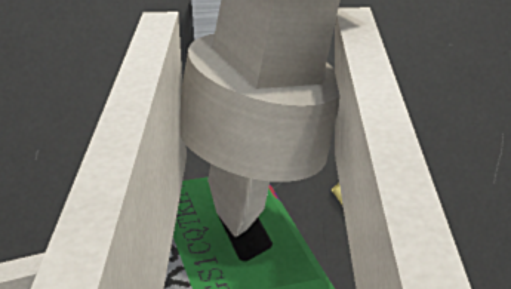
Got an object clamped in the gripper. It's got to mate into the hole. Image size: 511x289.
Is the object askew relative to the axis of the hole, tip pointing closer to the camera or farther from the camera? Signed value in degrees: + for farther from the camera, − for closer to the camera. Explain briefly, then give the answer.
Tip at (233, 222)
30 mm back along its center line: (274, 24)
If it were straight, that would be at (246, 23)
The difference has a component of 2.8 px farther from the camera
At about 2.76 px/mm, that's 2.8 / 2.76 = 1.0 mm
Its tail end leans asin(1.0 / 30) = 2° that way, so its tip points closer to the camera
Answer: -2
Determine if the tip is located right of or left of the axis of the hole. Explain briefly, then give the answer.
Tip at (233, 222), hole at (247, 233)
Gap along the axis ≈ 2.7 mm
Pushed straight in, it lands at (232, 238)
Its miss has a component of 14.1 px left
Scale that way ≈ 6.98 px/mm
Offset = 14.1 / 6.98 = 2.0 mm
Answer: left
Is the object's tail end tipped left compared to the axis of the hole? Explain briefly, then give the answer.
Tip at (233, 222)
30 mm back along its center line: (274, 24)
If it were straight, that would be at (246, 23)
The difference has a component of 27.9 px right
At about 7.6 px/mm, that's 27.9 / 7.6 = 3.7 mm
Its tail end leans asin(3.7 / 30) = 7° that way, so its tip points left
Answer: no
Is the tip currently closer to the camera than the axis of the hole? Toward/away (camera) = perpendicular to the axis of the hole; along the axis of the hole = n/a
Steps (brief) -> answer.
Tip at (233, 222), hole at (247, 233)
Gap along the axis ≈ 2.7 mm
Pushed straight in, it lands at (232, 238)
Its miss has a component of 6.0 px closer to the camera
Scale that way ≈ 4.4 px/mm
Offset = 6.0 / 4.4 = 1.4 mm
Answer: yes
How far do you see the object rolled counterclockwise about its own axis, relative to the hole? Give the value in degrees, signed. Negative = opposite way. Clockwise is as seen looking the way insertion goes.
10
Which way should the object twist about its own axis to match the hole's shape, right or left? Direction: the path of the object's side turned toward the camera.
left
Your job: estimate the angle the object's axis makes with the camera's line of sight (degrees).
57°
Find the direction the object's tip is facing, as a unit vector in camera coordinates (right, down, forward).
[-0.19, 0.95, 0.23]
